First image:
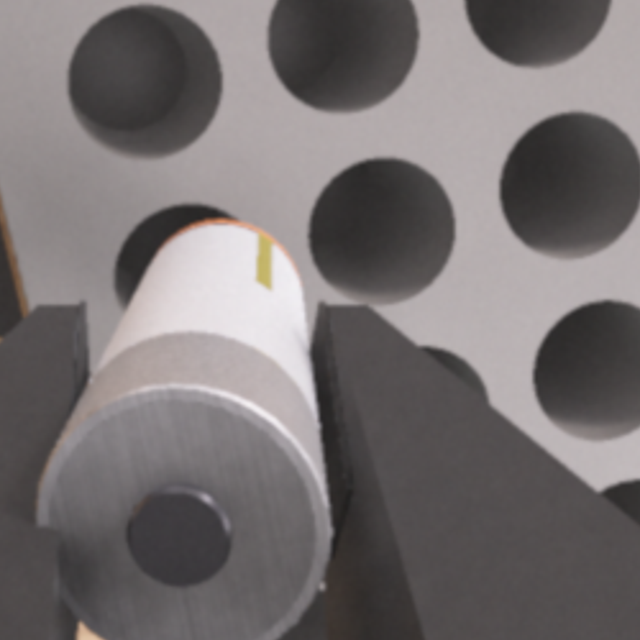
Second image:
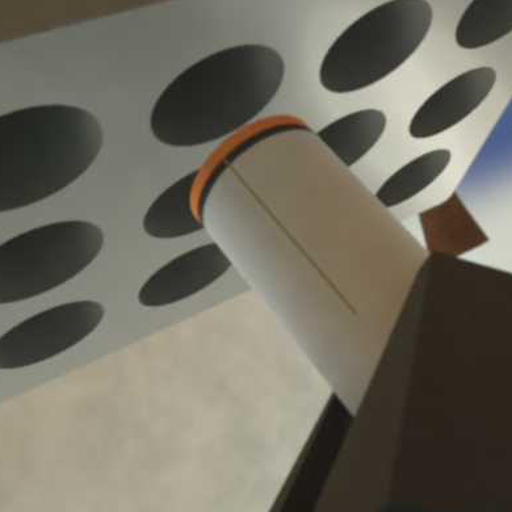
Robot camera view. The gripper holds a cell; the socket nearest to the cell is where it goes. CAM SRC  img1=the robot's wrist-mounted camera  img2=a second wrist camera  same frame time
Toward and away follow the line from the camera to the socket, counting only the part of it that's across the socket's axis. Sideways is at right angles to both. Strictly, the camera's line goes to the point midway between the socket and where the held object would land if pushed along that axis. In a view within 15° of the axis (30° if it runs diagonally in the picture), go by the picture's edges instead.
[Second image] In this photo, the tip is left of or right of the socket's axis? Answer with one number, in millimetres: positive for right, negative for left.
-1.7
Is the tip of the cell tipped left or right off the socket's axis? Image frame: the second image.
left
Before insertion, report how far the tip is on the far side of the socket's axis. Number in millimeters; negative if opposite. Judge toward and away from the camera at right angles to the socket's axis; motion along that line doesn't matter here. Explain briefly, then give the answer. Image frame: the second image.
The second image: tip at [252, 171], socket at [219, 97]
The first image: tip at [222, 297], socket at [189, 278]
Let g be the gap along the axis, d the offset away from the second image's camera, and s the offset to the right in the second image
s ≈ -1.7 mm
In the second image it looks 11.4 mm out along the axis: 0.86 g + 0.51 d = 11.4
In the first image it looks 2.7 mm across the axis (right is positive): 0.99 d - 0.17 s = 2.7
Solving: g = 11.8 mm, d = 2.4 mm
Answer: 2.4
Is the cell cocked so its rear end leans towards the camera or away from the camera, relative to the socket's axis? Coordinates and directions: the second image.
towards
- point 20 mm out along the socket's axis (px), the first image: [208, 314]
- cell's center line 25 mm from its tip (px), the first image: [212, 350]
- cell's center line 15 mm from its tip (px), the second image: [312, 239]
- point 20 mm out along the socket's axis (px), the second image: [286, 202]
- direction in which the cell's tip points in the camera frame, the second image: [-0.62, -0.64, 0.45]
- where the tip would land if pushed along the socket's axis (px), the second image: [214, 111]
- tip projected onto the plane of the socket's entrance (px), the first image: [210, 277]
